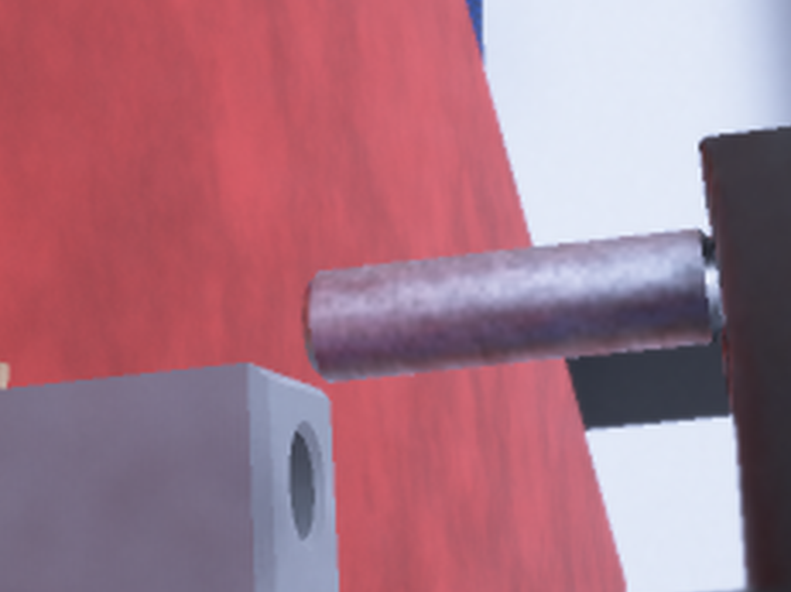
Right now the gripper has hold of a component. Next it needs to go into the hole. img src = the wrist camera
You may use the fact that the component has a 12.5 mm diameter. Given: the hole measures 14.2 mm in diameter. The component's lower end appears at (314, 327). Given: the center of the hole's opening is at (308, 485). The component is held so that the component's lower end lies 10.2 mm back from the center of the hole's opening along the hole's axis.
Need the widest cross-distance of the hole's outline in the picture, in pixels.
110 px
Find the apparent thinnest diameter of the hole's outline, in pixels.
30 px
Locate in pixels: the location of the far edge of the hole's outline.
(322, 481)
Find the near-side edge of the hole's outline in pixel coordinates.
(292, 489)
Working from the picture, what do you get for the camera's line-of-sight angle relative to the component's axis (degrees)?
75 deg
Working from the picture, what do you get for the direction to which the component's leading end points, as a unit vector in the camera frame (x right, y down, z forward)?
[-0.99, 0.12, 0.11]
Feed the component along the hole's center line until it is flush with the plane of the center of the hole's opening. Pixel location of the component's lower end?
(227, 337)
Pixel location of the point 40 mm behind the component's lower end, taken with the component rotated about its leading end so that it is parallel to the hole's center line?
(671, 288)
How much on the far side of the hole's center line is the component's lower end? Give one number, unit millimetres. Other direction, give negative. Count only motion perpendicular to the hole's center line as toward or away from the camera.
-28.0
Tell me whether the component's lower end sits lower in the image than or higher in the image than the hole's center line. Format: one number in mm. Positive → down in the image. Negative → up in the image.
-18.6
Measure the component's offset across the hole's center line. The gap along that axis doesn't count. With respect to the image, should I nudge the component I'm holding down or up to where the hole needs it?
down
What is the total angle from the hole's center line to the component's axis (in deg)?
0 deg
